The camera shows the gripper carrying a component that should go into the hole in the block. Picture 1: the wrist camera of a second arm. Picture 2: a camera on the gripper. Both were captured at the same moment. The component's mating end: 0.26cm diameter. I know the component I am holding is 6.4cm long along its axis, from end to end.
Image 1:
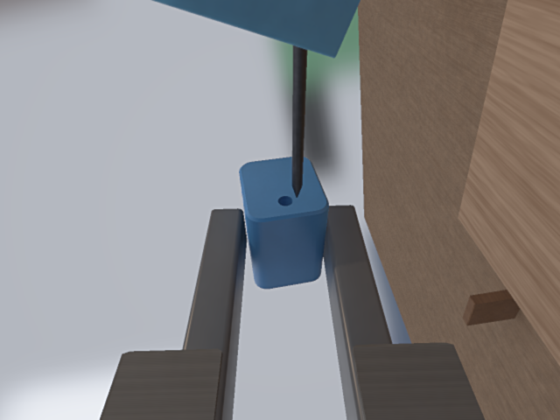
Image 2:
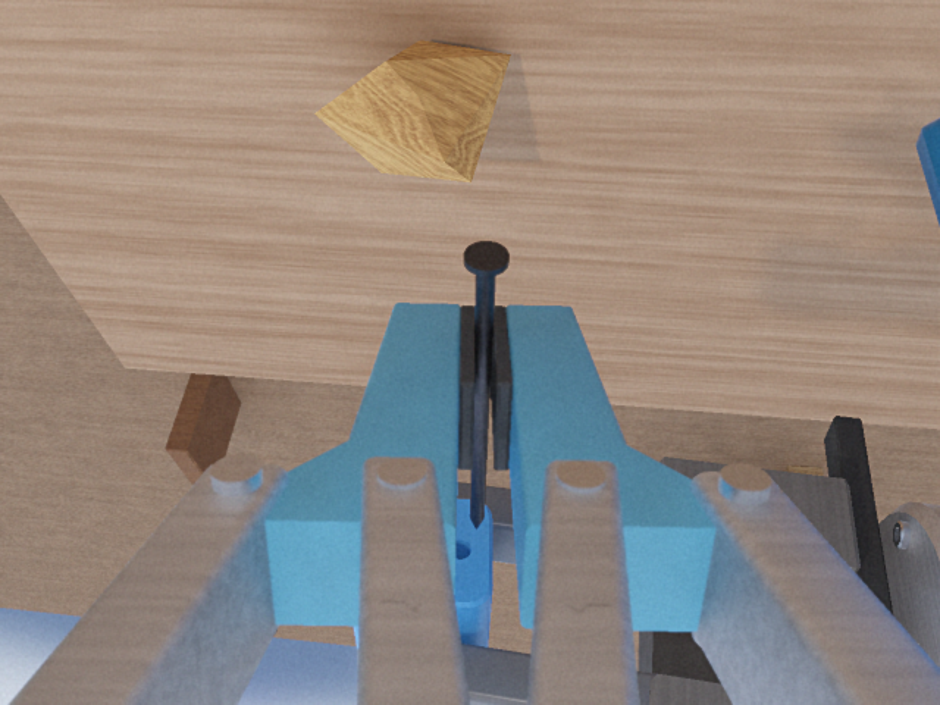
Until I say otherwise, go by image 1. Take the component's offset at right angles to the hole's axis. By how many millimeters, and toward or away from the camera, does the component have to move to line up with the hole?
2 mm away from the camera.
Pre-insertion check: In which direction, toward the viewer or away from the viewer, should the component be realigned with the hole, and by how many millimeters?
Away from the viewer, 2 mm
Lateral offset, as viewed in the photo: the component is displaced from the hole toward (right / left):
Right
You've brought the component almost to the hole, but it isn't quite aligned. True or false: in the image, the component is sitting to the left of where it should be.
False
